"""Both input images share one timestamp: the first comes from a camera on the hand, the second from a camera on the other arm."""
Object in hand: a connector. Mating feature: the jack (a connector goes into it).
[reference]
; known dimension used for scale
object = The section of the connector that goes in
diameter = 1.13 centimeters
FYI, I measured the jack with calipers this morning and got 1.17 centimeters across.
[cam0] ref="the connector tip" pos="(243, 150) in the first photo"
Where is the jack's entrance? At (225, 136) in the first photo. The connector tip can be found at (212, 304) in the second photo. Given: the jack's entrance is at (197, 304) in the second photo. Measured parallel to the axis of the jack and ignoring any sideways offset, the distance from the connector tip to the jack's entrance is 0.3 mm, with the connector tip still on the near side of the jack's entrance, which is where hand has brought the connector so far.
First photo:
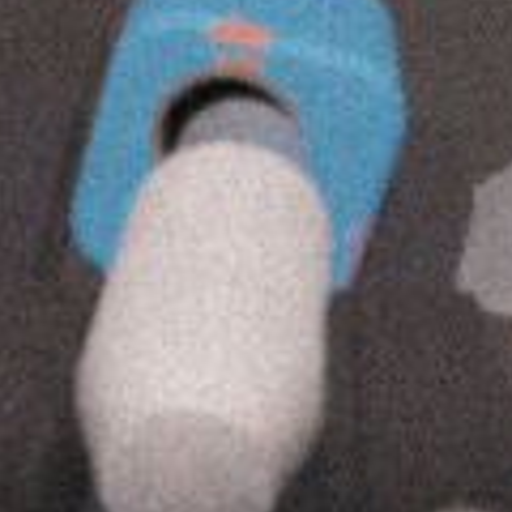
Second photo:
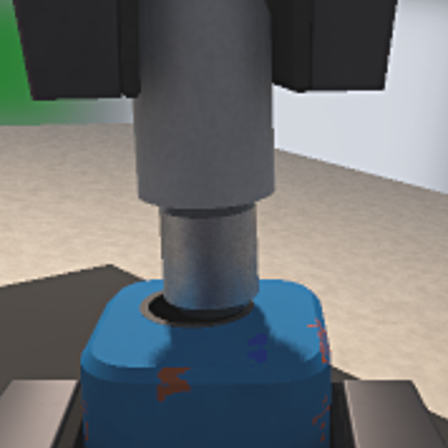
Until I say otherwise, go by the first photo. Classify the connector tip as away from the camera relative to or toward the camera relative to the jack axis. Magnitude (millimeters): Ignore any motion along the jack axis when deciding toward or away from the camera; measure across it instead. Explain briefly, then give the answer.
The first photo: tip at (243, 150), jack at (225, 136)
The second photo: tip at (212, 304), jack at (197, 304)
Let g be the gap along the axis, d the offset away from the first photo's camera, and s the offset to the right in the first photo
s ≈ 1.7 mm
In the first photo it looks 0.9 mm out along the axis: 0.47 g + 0.88 d - 0.01 s = 0.9
In the second photo it looks -0.1 mm out along the axis: 0.93 g - 0.37 d + 0.03 s = -0.1
Solving: g = 0.2 mm, d = 0.9 mm
So: 0.9 mm away

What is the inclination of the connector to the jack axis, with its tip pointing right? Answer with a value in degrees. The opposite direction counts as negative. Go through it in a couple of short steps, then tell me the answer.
Tip at (243, 150)
30 mm back along its center line: (206, 365)
If it were straight, that would be at (219, 367)
The difference has a component of 13.9 px left
At about 15.05 px/mm, that's 13.9 / 15.05 = 0.9 mm
Its rear end leans asin(0.9 / 30) = 2° that way, so its tip points right
So: 2

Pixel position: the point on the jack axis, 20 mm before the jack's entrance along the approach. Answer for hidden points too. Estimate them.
(207, 264)

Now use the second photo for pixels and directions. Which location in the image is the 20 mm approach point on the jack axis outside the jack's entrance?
(194, 141)

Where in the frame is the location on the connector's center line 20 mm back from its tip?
(204, 140)

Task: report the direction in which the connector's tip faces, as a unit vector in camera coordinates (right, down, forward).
[0.03, 0.98, 0.19]

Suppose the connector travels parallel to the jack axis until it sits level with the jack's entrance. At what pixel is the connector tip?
(212, 307)

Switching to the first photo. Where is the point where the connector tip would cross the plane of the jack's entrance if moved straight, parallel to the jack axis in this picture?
(243, 148)

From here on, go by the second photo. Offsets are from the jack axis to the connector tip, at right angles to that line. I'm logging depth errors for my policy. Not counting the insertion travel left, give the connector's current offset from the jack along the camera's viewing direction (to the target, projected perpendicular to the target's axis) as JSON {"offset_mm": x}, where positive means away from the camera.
{"offset_mm": -0.8}

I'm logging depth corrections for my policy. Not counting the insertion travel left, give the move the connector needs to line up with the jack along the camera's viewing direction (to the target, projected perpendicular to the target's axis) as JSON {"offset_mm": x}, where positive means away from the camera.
{"offset_mm": 0.8}

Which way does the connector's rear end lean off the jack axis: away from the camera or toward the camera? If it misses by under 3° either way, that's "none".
none
